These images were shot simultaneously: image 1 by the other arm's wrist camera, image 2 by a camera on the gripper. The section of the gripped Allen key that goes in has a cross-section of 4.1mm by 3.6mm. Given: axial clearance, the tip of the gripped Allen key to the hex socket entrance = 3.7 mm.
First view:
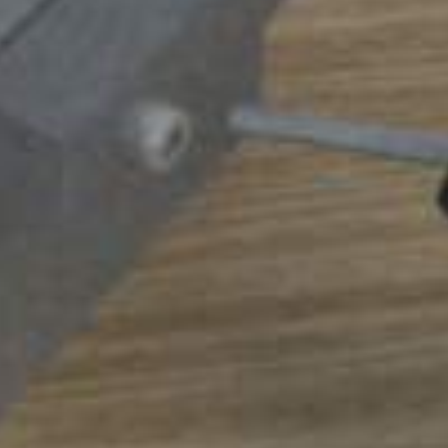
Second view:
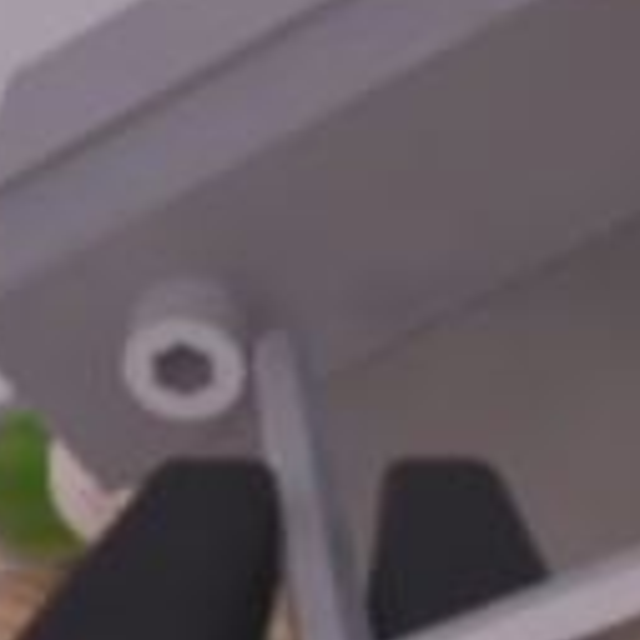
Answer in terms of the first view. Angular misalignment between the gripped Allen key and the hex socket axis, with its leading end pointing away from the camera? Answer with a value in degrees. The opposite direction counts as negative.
-1
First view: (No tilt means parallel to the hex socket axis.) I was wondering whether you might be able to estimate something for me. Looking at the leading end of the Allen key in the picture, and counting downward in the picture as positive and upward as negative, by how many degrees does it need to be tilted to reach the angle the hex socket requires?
-17°
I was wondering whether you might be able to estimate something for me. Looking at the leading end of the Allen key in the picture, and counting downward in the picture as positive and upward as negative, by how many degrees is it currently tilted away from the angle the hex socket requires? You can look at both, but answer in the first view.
+17°
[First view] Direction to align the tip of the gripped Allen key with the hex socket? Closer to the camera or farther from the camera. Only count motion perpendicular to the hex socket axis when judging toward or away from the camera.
closer
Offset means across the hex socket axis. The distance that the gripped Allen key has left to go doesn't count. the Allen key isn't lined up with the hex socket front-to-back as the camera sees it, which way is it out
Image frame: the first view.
back, away from the camera
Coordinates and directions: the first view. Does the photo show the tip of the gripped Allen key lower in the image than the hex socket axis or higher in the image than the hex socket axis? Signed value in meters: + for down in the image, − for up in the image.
-0.0065
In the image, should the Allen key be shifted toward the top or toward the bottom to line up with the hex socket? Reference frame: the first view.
Toward the bottom
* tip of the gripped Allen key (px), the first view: x=232, y=117
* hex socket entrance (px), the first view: x=173, y=142
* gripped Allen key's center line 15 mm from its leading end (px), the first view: x=341, y=135
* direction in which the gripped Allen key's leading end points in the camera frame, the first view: [-0.89, -0.16, 0.42]
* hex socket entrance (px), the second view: x=183, y=370
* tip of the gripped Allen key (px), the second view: x=282, y=352
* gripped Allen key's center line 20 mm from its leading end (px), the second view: x=297, y=441
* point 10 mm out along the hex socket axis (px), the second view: x=167, y=447
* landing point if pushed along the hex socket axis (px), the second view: x=286, y=325
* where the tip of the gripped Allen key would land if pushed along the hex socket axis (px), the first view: x=209, y=105
